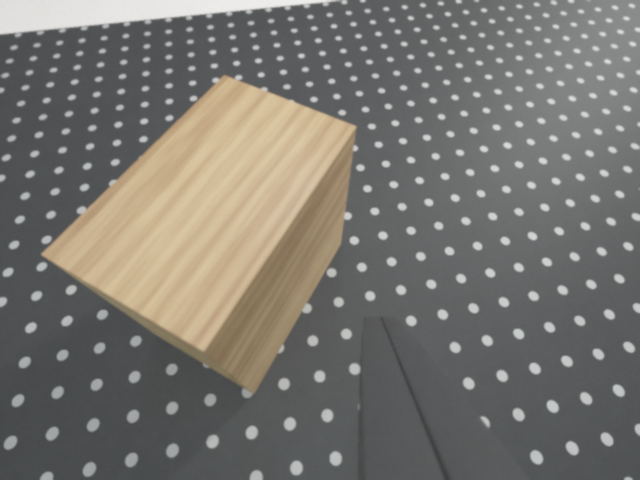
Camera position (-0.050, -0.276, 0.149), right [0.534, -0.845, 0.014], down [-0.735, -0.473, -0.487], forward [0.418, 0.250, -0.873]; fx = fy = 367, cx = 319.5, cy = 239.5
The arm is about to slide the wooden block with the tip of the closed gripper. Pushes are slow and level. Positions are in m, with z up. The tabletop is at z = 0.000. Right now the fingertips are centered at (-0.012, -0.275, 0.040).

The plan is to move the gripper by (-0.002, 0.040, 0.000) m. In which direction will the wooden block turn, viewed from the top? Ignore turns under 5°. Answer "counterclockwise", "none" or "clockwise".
none

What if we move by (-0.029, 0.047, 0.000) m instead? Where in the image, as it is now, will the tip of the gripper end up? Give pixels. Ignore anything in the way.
(196, 319)

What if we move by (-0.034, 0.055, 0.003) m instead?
(162, 316)

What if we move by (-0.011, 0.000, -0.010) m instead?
(358, 360)

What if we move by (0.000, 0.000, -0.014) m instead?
(373, 334)

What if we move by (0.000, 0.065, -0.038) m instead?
(234, 269)
